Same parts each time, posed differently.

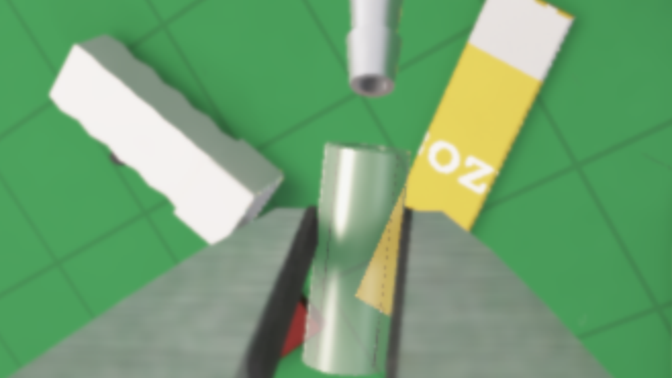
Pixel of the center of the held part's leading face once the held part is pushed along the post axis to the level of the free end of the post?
[371, 103]

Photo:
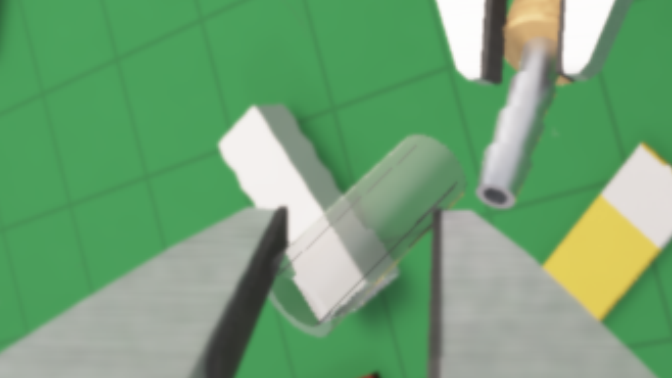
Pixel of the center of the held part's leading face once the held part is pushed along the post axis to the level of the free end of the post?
[439, 154]

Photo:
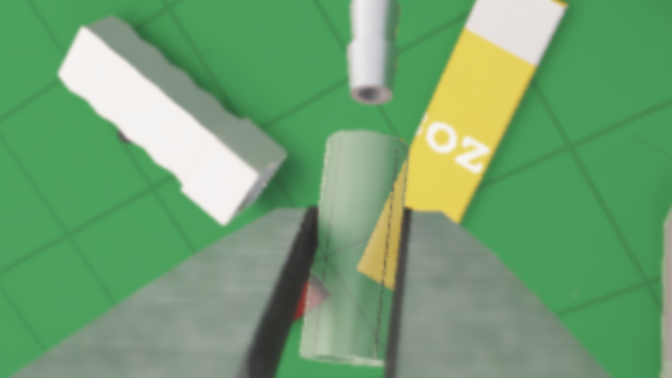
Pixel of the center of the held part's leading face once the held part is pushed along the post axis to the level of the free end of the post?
[371, 94]

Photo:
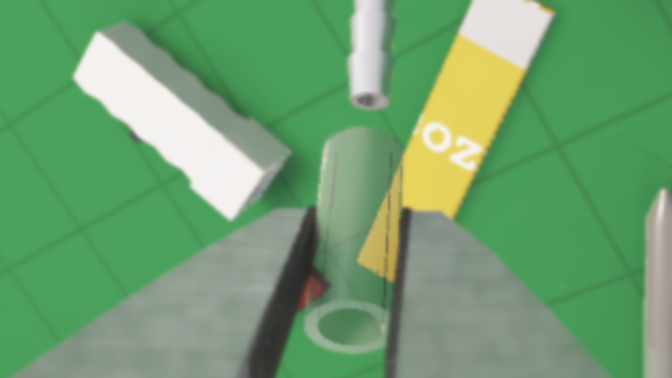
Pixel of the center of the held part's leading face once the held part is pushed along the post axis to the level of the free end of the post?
[368, 72]

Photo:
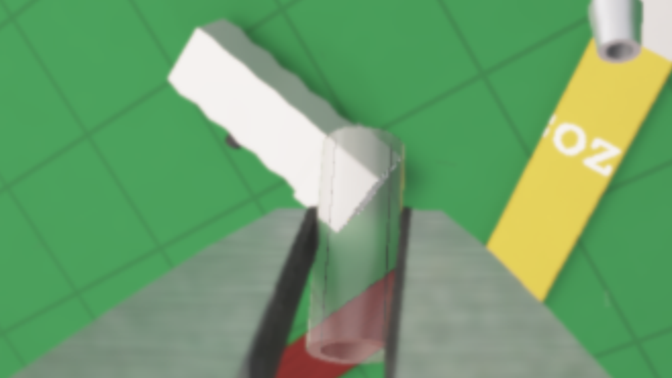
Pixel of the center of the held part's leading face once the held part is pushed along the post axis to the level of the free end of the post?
[366, 91]
